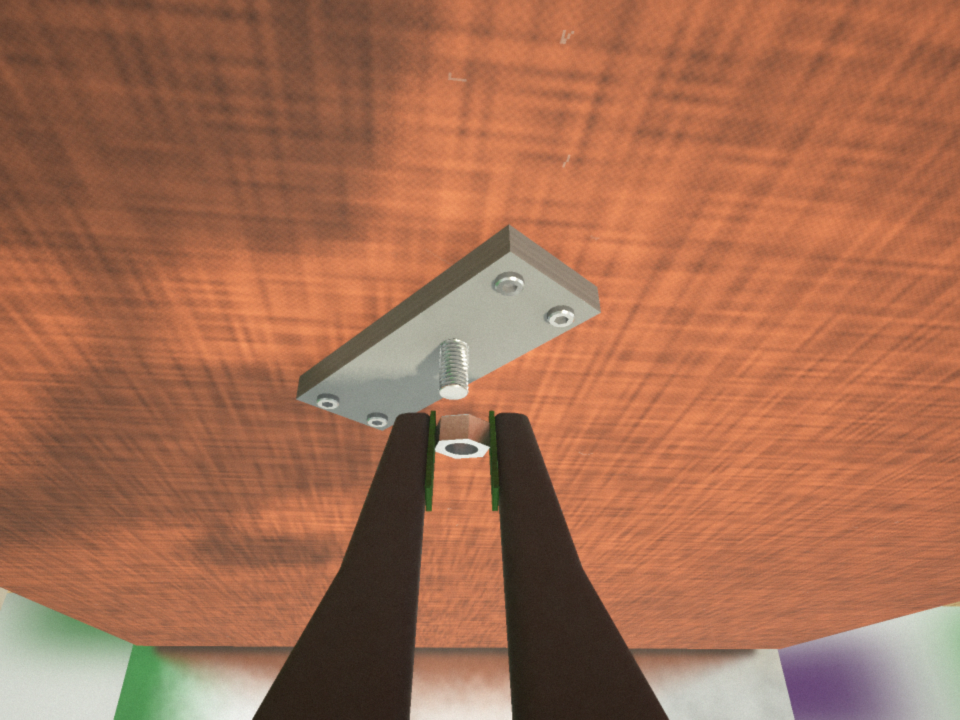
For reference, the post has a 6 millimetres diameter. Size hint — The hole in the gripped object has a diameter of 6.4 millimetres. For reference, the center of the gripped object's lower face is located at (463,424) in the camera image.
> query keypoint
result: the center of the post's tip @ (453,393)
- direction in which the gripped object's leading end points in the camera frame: [0.04, -0.88, 0.48]
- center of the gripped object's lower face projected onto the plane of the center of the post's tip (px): (463,393)
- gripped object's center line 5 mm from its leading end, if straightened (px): (462,448)

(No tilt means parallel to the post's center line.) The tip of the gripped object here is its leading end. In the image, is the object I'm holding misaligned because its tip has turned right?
Yes

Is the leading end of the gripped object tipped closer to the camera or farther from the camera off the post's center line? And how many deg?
closer, 4°

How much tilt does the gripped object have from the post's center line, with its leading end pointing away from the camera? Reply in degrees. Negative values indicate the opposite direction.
-4
